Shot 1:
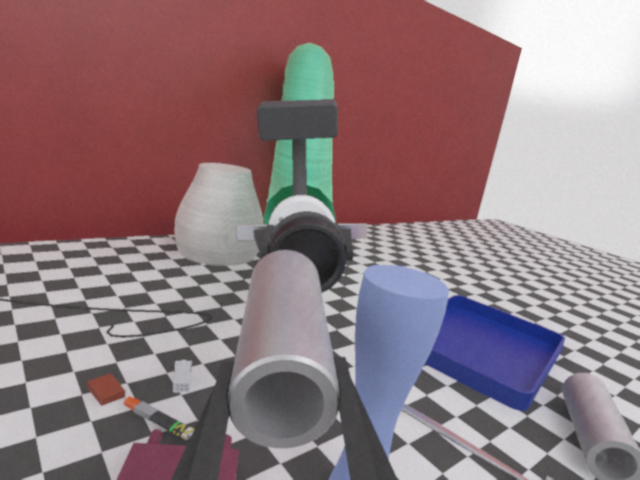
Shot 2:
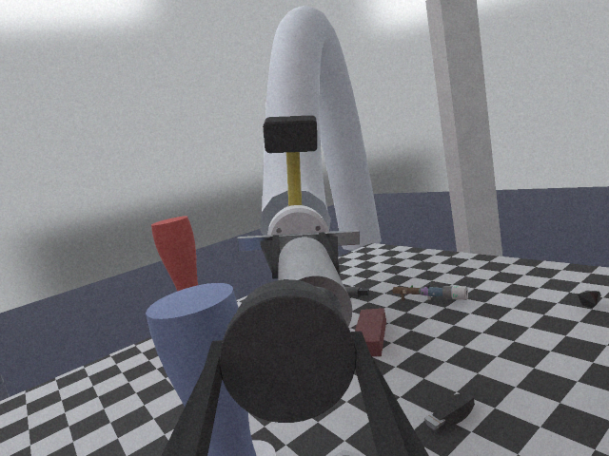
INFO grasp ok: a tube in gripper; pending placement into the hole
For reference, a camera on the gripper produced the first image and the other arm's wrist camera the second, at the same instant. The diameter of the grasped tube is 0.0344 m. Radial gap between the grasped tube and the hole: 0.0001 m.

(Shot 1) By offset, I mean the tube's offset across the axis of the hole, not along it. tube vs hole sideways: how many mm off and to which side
12.9 mm, left

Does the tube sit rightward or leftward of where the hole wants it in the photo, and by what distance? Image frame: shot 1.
Leftward, 12.9 mm

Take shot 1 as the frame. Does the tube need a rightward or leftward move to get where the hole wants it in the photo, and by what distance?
Rightward, 12.9 mm

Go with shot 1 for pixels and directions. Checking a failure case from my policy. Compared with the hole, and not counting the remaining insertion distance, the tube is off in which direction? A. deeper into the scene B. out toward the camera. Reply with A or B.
A

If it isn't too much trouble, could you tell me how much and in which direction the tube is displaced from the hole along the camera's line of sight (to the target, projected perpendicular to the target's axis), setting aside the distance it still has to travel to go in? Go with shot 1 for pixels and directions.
1.4 mm away from the camera

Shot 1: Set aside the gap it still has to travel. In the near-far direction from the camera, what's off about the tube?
It's too far from the camera.
